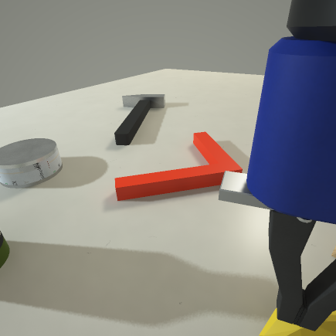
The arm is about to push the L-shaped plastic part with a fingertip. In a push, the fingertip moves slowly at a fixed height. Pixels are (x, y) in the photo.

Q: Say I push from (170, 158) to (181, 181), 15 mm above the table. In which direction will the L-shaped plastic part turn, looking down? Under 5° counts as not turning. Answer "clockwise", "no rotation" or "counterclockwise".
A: counterclockwise
